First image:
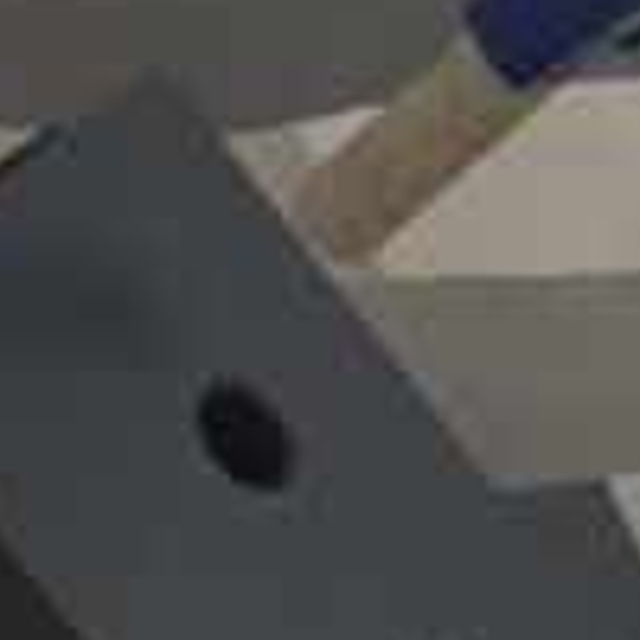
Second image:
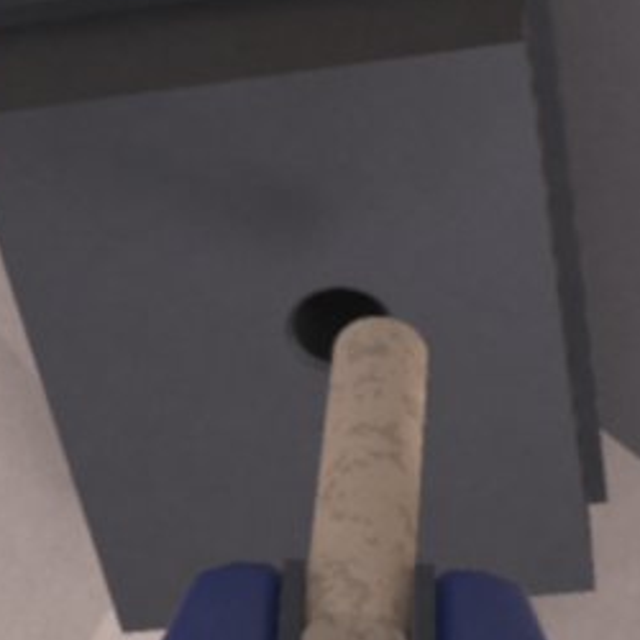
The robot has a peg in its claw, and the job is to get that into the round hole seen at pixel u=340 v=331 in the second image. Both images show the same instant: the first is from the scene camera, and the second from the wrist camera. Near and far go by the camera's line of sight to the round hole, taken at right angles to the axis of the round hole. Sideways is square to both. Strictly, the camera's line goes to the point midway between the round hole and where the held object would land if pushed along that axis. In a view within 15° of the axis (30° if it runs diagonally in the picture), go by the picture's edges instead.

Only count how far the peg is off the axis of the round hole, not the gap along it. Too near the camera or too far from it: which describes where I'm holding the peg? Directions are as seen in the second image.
Too near the camera.
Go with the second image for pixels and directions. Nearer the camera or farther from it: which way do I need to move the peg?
Farther from it.
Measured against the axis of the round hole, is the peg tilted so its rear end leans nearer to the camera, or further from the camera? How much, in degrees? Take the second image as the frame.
3 degrees nearer
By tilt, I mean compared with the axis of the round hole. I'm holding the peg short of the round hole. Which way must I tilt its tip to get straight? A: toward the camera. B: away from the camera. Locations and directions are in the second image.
A
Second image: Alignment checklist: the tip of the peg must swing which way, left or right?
left
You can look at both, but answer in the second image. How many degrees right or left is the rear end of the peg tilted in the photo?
2° left.
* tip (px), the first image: [333, 221]
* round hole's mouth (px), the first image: [248, 434]
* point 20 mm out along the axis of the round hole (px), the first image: [403, 323]
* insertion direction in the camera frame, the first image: [-0.52, 0.51, 0.69]
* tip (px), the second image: [380, 355]
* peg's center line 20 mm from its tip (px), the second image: [367, 502]
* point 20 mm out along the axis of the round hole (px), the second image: [333, 472]
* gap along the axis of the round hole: 16.3 mm
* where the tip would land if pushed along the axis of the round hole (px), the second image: [382, 243]
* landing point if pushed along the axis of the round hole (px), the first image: [210, 314]
